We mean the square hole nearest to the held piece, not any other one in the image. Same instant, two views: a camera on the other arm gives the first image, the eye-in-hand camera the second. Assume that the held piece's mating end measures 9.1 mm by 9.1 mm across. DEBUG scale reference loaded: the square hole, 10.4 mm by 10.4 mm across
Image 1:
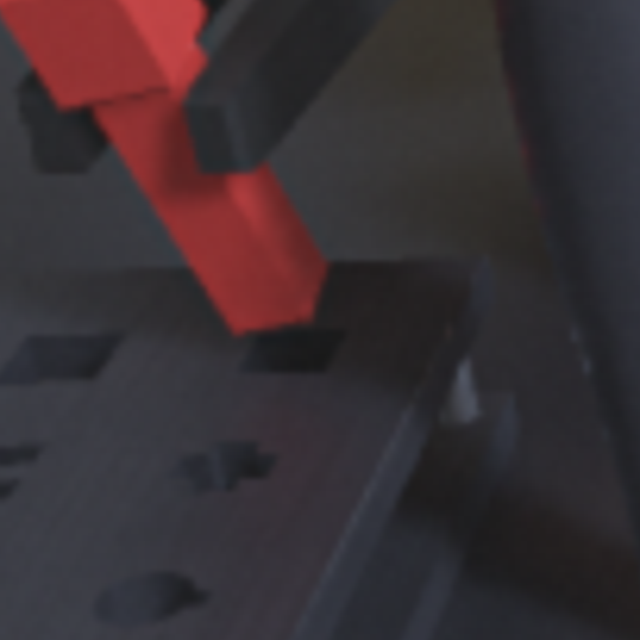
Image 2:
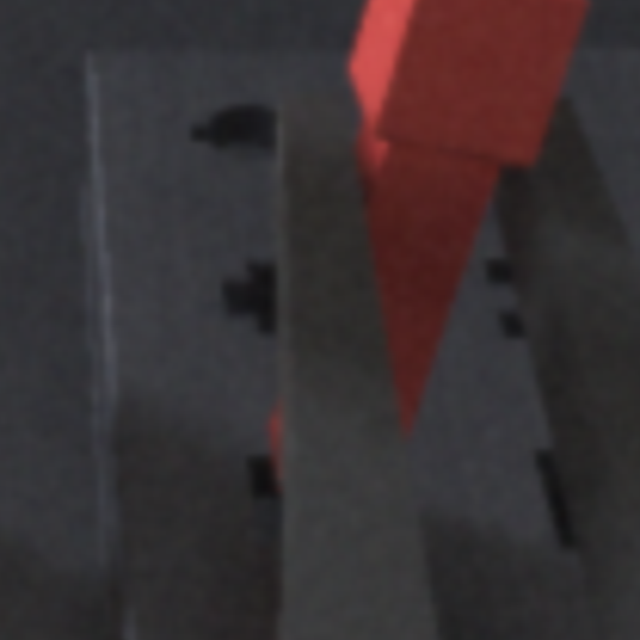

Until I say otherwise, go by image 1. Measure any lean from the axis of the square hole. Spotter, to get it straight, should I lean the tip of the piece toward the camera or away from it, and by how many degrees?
Toward the camera, 9°
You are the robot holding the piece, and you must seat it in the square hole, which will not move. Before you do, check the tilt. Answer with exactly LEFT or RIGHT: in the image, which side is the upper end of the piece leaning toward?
LEFT
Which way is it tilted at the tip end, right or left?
right
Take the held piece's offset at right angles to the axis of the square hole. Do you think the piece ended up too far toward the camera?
No
